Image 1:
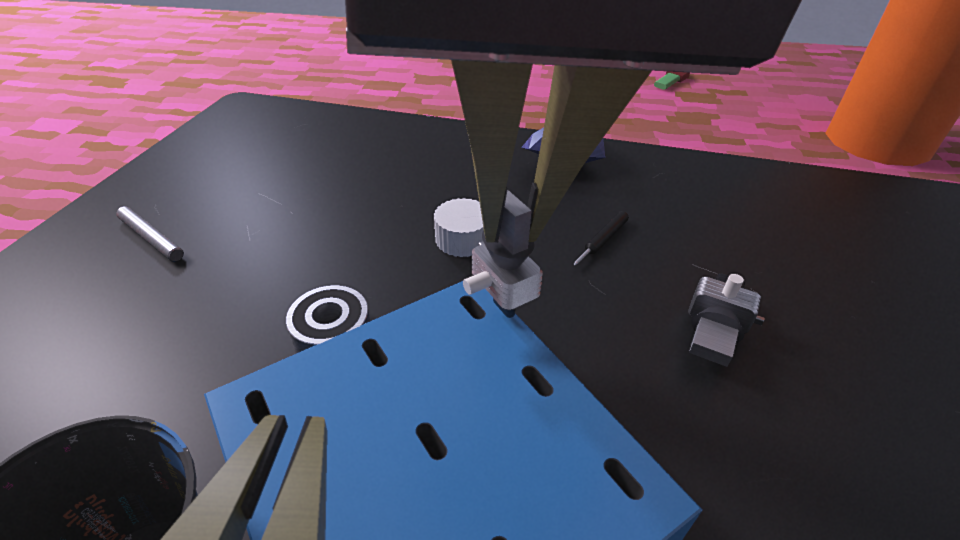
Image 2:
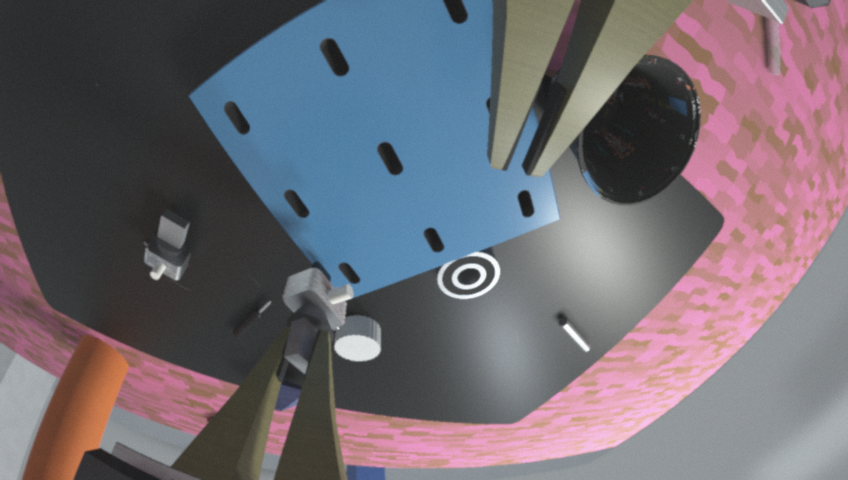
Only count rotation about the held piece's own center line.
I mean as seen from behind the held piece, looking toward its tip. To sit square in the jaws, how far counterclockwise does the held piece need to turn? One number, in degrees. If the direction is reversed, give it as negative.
-24

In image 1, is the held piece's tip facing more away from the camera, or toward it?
Away

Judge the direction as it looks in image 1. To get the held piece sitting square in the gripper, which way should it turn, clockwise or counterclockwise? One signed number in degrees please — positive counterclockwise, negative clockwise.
-24
